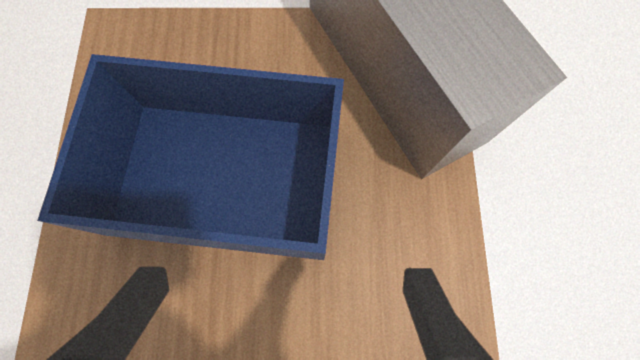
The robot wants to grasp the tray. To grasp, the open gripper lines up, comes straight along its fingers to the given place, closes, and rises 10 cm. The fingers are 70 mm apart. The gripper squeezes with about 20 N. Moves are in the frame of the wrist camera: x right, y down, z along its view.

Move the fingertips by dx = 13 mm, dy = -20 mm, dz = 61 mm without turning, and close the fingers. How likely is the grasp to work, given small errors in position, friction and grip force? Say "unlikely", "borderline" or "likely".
borderline

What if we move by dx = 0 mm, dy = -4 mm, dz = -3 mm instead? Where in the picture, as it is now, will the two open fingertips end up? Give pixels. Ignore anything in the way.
[164, 267] and [405, 268]

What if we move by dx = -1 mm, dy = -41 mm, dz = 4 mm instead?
[170, 142] and [395, 143]

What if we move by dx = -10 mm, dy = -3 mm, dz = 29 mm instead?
[173, 250] and [357, 250]
